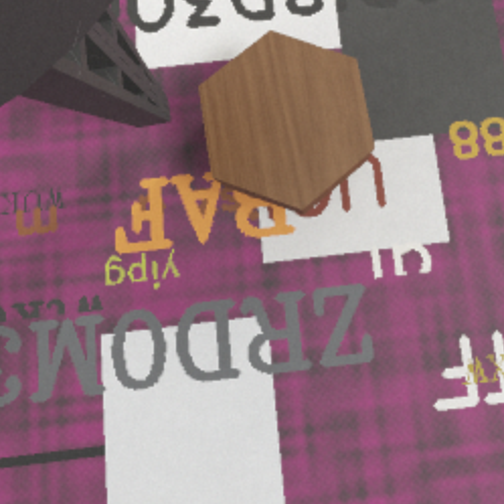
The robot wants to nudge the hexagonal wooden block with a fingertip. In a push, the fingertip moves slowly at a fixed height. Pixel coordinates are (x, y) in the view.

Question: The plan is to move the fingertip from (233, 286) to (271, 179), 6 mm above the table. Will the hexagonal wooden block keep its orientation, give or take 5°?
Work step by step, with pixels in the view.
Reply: In the view, it goes mostly up.
The center of mass is at (287, 126). Projected to the push's height, it's at (288, 130).
The push's line passes through the center of mass.
Pushing up, through the center of mass, slides it with almost no turn.
Answer: Yes
